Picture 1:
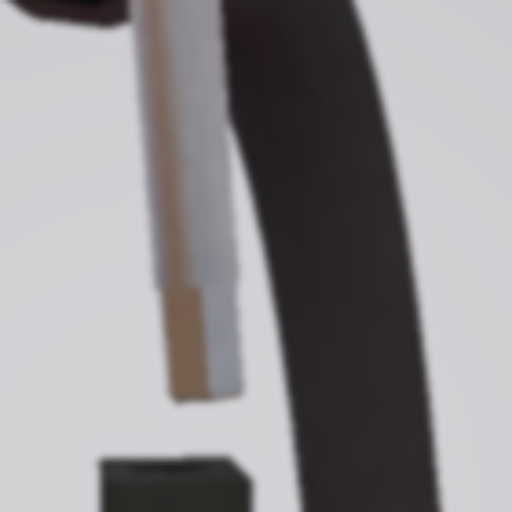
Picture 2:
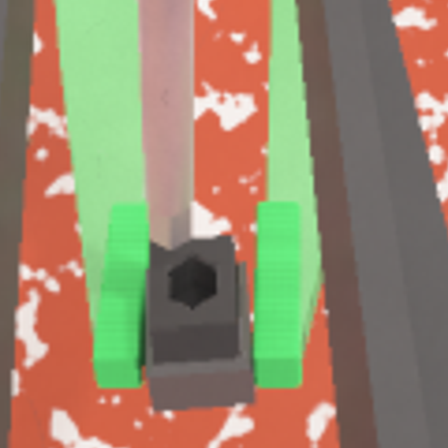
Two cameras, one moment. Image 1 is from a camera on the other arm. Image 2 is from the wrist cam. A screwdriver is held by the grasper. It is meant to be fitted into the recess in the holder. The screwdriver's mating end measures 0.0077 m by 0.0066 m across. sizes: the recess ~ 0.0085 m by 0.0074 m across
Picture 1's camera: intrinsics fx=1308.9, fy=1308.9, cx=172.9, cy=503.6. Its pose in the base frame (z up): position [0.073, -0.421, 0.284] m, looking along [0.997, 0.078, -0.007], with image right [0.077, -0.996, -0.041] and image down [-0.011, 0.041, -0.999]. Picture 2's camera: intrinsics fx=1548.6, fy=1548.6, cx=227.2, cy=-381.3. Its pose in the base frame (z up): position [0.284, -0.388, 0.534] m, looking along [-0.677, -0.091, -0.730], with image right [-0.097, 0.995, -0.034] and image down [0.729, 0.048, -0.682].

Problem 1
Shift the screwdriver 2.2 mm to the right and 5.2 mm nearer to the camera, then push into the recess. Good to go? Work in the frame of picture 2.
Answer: No. Swing the screwdriver's rear end 4° to the left, pivoting on its tip. Then make that move, and slide it straight in.
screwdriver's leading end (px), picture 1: (205, 399)
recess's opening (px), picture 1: (171, 466)
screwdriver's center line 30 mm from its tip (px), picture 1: (178, 51)
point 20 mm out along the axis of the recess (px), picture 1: (169, 250)
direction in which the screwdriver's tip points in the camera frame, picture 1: [0.08, 0.98, 0.17]
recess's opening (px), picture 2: (192, 280)
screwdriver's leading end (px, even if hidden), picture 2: (170, 229)
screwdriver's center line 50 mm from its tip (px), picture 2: (166, 27)
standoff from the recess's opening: 6.7 mm
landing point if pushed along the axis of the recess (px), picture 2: (173, 252)
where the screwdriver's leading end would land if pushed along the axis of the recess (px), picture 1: (206, 472)
